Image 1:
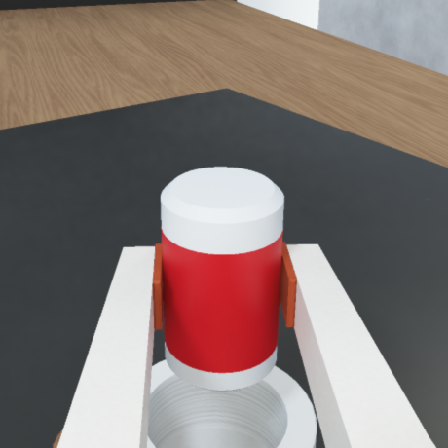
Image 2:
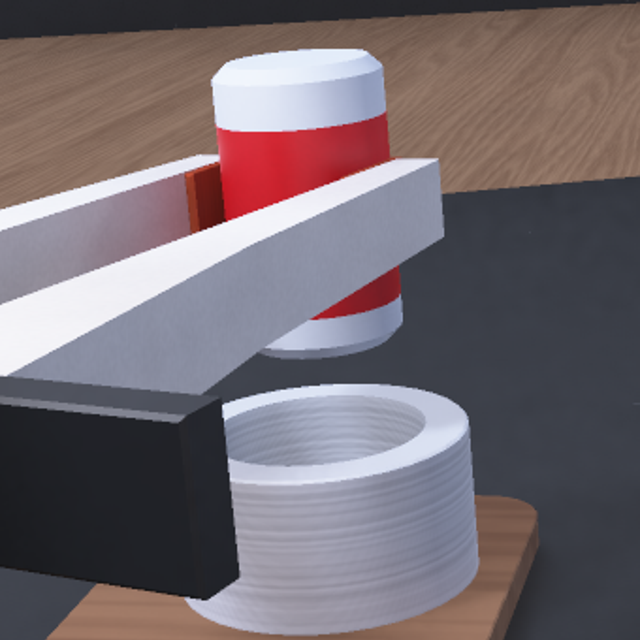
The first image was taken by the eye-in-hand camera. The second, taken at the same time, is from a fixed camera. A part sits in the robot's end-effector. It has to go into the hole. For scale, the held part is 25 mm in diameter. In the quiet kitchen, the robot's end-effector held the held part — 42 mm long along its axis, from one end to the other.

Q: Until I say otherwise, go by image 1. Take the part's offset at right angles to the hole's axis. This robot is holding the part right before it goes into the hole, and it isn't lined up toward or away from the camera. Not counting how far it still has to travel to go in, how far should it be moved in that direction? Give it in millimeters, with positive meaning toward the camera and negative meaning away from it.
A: +1.7 mm

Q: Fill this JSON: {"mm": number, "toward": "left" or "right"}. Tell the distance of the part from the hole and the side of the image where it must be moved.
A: {"mm": 1.1, "toward": "left"}

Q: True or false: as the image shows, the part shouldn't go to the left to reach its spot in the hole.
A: False

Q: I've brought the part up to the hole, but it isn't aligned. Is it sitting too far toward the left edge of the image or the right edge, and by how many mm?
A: The right edge, 1.1 mm
